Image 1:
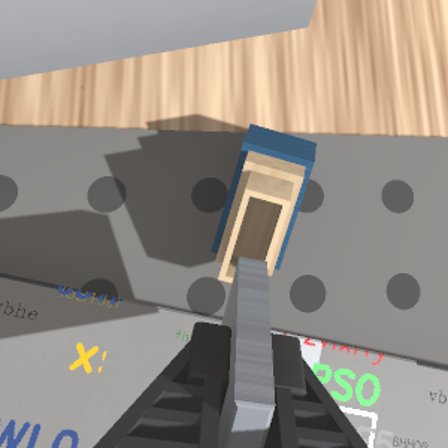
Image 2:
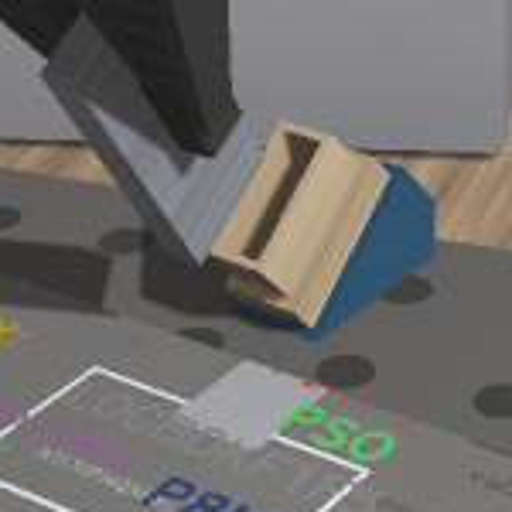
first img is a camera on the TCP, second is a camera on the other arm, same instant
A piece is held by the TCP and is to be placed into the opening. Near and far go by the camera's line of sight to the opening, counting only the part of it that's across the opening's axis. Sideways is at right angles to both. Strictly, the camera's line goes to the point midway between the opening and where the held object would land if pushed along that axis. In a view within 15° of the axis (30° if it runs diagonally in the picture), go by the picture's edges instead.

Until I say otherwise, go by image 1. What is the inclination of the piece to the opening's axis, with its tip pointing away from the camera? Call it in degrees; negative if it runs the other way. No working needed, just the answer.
7
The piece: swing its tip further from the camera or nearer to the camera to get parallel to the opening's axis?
nearer
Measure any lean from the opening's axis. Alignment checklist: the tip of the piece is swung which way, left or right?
left
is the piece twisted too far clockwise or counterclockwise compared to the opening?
counterclockwise
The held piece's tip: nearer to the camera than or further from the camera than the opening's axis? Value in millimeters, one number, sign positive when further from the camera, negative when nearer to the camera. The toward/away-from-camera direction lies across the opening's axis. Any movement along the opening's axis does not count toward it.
7.8
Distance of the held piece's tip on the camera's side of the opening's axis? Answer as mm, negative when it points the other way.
-7.8
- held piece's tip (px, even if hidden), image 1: (242, 299)
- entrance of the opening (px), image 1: (253, 241)
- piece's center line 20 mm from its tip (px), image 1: (241, 349)
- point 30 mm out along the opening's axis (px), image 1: (235, 317)
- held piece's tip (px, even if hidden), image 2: (218, 206)
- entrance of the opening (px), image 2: (271, 194)
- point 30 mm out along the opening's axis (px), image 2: (182, 109)
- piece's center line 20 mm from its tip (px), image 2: (174, 139)
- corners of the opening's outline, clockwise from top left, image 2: (283, 129), (321, 141), (258, 261), (220, 247)
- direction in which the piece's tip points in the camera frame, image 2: [0.22, 0.60, 0.77]
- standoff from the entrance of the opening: 12.1 mm
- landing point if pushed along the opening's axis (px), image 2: (253, 238)
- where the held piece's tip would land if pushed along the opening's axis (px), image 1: (249, 270)
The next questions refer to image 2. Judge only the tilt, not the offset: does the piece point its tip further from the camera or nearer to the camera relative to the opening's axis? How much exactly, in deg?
3° further
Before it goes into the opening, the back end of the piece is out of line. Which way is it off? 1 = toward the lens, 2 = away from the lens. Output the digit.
1
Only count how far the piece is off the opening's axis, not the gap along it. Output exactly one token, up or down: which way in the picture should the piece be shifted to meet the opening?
up
